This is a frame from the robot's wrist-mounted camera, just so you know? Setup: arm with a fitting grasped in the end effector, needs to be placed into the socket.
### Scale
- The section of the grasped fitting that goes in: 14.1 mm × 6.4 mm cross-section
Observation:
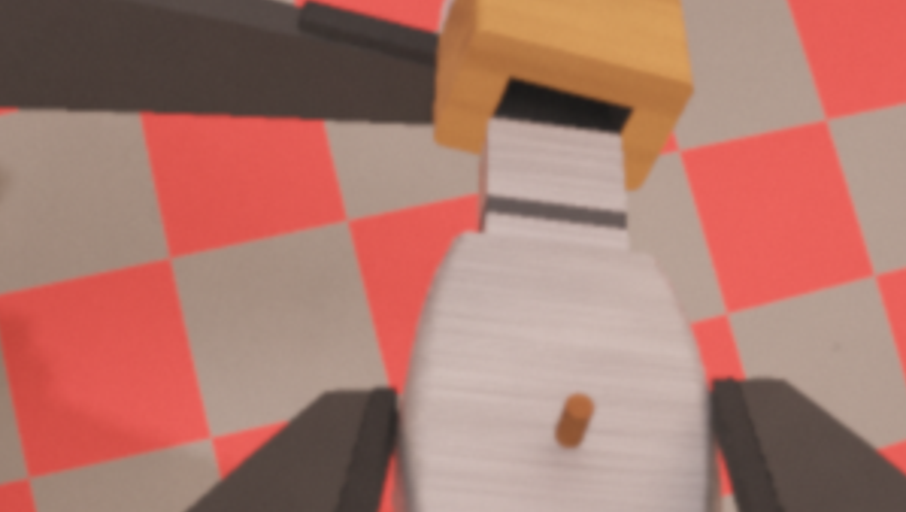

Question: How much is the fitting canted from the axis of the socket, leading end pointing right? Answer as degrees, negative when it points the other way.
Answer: 0
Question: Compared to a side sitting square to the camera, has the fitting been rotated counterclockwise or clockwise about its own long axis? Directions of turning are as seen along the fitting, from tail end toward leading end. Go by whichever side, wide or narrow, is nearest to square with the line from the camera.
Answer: clockwise
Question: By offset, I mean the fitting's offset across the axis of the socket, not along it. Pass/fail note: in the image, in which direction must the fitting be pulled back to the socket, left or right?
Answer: Right
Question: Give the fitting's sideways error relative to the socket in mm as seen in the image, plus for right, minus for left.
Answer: -1.5 mm
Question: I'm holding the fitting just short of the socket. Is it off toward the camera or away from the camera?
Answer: It's off toward the camera.
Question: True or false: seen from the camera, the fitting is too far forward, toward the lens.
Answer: True
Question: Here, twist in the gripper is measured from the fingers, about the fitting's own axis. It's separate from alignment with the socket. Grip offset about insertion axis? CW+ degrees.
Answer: +12°
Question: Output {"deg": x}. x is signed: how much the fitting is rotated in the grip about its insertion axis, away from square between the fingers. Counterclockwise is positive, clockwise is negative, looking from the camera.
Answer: {"deg": -12}
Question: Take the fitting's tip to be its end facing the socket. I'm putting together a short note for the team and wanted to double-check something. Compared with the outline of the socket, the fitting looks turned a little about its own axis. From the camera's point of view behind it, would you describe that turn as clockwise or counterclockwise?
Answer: Counterclockwise
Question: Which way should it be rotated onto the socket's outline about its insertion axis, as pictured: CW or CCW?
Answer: CW
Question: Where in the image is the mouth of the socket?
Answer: (562, 114)
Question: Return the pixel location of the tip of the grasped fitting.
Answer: (549, 147)
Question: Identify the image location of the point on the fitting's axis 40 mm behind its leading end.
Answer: (555, 464)
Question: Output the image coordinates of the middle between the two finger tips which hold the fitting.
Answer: (554, 401)
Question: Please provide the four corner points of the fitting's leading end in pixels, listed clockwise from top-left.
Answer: (491, 118), (617, 135), (604, 175), (482, 159)
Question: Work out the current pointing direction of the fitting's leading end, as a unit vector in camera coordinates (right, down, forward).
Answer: [0.01, -0.72, 0.69]
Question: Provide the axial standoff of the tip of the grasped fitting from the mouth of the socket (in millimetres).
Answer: 7.6 mm
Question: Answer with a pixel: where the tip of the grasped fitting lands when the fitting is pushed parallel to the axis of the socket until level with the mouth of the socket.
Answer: (547, 100)
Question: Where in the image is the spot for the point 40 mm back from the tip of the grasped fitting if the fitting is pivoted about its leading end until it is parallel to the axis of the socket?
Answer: (557, 460)
